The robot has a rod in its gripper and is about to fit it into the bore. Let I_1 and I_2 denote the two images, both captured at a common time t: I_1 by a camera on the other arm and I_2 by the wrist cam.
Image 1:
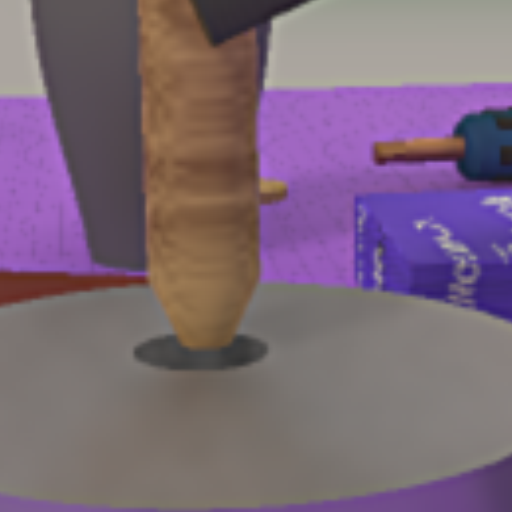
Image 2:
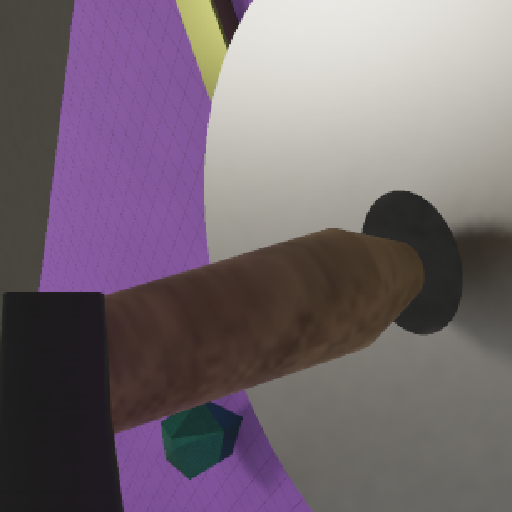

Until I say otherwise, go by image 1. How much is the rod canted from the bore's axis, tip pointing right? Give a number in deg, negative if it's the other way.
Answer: 0

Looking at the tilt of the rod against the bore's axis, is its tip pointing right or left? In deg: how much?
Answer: 0 degrees

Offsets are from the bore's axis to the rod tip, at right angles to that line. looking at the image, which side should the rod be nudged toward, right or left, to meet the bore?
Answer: left

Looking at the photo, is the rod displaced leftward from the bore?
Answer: No
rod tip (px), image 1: (206, 341)
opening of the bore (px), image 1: (201, 350)
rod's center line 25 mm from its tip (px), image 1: (202, 213)
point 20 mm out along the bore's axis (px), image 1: (198, 248)
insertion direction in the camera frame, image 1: [0.01, 0.97, 0.23]
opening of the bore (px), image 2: (408, 263)
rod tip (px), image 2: (404, 270)
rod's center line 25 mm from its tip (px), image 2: (281, 309)
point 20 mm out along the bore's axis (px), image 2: (311, 295)
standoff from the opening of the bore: 1.6 mm
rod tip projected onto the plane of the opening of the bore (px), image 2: (412, 267)
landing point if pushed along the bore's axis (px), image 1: (206, 350)

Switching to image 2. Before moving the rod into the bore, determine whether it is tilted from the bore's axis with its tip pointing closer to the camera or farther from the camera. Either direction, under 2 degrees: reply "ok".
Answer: ok

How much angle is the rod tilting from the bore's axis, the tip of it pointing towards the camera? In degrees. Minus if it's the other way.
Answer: 0
